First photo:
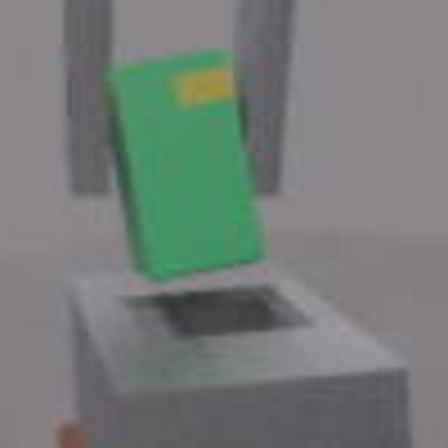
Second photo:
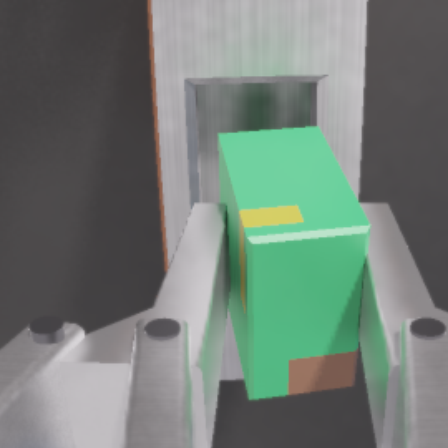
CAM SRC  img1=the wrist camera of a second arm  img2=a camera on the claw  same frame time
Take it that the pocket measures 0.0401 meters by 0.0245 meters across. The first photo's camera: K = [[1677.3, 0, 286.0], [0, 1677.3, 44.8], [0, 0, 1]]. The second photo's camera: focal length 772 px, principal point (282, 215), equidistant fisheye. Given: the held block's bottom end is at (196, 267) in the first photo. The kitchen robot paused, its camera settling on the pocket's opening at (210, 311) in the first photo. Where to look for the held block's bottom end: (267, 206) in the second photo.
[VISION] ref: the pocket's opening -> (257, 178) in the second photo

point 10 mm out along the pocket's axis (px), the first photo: (207, 253)
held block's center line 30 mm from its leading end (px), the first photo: (165, 98)
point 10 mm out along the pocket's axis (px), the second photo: (260, 199)
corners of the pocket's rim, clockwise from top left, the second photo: (194, 87), (318, 84), (314, 260), (203, 264)
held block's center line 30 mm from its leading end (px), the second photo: (299, 299)
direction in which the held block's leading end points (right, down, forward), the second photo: [-0.19, -0.54, 0.82]
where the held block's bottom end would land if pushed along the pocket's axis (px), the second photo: (265, 190)
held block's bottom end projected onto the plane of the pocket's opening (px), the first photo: (199, 309)
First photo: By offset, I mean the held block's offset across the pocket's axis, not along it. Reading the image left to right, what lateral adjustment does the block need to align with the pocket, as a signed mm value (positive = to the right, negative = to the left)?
+1.9 mm
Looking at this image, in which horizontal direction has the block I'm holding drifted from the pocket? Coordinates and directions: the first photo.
To the left.
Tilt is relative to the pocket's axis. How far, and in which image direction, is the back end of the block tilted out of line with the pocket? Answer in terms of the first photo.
7.4° to the left
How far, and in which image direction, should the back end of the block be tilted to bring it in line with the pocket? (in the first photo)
7.4° to the right
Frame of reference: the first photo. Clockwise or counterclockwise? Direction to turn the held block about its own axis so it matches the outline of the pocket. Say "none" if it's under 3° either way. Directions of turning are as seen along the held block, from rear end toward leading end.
none
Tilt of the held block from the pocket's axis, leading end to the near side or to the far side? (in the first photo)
near side
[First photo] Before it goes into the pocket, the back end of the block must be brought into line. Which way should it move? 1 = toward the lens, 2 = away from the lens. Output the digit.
1
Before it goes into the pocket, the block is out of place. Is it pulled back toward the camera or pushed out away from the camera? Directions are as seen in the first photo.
Pushed out
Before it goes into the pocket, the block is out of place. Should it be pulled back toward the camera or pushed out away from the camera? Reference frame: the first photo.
Pulled back
